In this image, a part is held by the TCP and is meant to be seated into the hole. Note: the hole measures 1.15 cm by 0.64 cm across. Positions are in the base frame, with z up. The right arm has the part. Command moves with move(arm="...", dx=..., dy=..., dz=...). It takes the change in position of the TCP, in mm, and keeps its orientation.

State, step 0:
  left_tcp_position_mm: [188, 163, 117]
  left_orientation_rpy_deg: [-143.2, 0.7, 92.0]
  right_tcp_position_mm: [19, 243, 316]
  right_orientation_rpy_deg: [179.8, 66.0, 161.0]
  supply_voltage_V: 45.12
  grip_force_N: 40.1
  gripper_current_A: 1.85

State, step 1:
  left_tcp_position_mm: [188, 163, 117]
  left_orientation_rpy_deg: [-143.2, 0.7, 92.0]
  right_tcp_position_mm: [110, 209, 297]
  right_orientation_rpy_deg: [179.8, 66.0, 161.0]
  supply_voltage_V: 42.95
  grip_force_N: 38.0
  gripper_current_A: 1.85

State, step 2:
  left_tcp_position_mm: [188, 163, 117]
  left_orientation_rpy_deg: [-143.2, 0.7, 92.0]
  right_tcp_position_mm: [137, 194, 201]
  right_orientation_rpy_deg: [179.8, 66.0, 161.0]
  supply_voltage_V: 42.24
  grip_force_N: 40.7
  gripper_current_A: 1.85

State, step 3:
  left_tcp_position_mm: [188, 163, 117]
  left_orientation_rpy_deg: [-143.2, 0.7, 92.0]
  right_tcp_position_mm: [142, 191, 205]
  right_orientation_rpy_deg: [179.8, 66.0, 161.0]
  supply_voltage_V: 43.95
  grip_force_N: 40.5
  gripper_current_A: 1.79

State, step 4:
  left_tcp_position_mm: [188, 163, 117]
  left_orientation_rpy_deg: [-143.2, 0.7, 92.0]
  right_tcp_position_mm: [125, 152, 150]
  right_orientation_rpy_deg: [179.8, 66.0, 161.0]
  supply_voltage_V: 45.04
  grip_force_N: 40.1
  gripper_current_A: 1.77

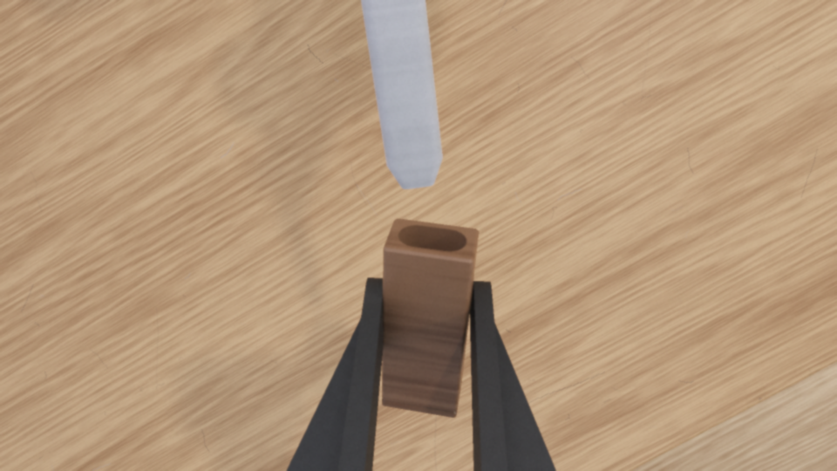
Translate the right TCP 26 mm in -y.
move(arm="right", dx=0, dy=-26, dz=0)
